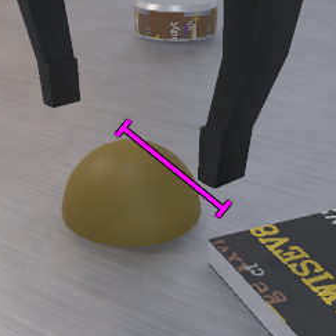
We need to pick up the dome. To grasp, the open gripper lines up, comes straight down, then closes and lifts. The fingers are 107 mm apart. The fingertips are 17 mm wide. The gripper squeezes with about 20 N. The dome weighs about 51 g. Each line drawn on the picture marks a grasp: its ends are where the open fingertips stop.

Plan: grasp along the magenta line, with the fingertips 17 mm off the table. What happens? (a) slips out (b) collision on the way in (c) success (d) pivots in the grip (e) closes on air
a
